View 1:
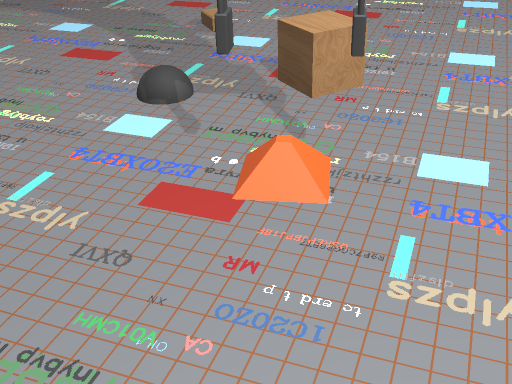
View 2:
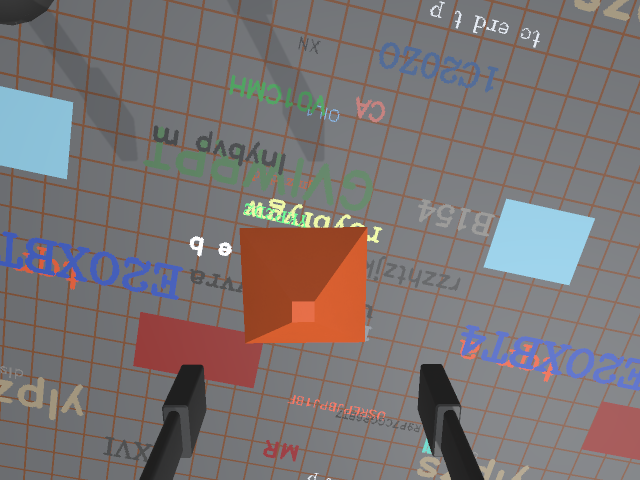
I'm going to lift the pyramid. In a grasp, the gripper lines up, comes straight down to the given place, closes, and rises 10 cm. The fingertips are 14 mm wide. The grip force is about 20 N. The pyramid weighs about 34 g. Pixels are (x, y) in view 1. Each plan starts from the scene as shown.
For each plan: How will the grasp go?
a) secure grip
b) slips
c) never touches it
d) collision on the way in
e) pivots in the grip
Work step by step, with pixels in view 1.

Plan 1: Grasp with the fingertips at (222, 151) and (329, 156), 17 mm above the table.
Way in: clear.
The fingers overlap it by 11 mm from their tips.
They meet a corner or a slope.
That's too steep for friction to hold.
Answer: b

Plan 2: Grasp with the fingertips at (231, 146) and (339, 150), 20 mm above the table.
Way in: clear.
The fingers overlap it by 7 mm from their tips.
They meet a corner or a slope.
That's too steep for friction to hold.
Answer: b
